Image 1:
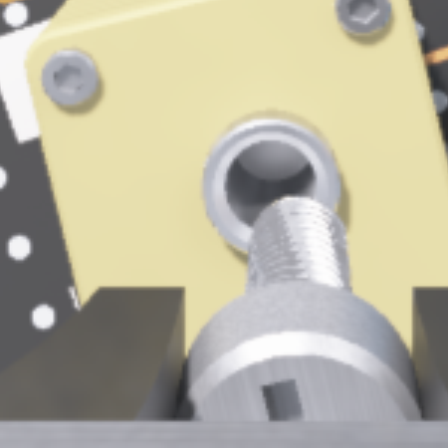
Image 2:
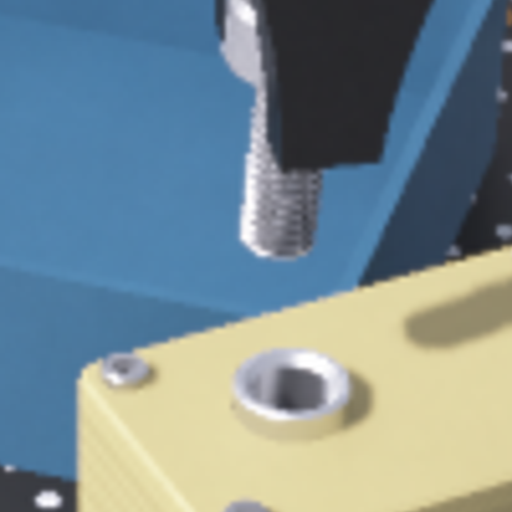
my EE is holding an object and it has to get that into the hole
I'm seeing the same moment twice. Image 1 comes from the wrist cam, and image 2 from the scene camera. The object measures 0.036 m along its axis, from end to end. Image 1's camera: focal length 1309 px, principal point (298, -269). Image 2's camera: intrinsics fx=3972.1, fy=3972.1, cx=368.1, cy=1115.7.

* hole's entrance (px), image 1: (270, 189)
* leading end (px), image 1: (298, 242)
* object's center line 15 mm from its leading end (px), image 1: (298, 320)
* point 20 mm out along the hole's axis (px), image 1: (266, 260)
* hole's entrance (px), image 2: (292, 381)
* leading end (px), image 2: (277, 239)
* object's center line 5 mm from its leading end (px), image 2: (281, 206)
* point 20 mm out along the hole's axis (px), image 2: (298, 254)
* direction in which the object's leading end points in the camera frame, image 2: [-0.12, 0.70, 0.71]
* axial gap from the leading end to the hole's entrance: 20.4 mm
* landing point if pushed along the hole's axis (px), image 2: (272, 369)
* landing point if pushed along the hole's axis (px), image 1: (298, 172)
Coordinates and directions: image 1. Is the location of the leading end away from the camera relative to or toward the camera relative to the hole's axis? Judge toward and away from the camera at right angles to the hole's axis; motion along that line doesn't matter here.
toward
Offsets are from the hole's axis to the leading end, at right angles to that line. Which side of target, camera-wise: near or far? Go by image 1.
Near.
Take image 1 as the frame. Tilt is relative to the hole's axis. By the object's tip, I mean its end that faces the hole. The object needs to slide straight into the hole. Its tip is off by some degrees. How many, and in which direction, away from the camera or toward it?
4 degrees, toward the camera.
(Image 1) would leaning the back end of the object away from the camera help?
no
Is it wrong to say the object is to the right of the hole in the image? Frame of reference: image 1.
No
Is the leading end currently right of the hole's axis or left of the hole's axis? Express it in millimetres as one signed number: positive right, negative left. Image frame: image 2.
-2.8
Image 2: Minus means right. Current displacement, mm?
2.8 mm
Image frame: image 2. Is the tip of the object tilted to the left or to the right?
The tip is tilted to the left.
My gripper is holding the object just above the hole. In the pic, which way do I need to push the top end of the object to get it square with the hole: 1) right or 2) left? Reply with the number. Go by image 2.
2
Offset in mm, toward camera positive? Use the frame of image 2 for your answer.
-2.5 mm
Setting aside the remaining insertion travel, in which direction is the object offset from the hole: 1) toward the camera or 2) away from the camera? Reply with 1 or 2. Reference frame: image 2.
2
